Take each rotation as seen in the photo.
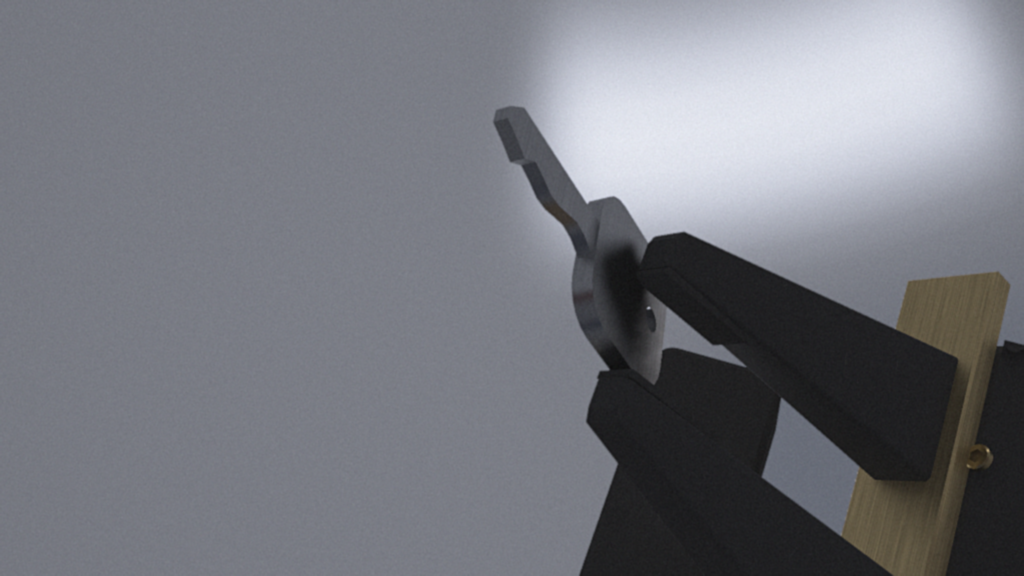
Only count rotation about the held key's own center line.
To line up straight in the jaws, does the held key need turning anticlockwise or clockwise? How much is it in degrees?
16 degrees clockwise

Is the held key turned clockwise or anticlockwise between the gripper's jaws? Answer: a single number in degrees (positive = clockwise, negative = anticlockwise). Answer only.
-16
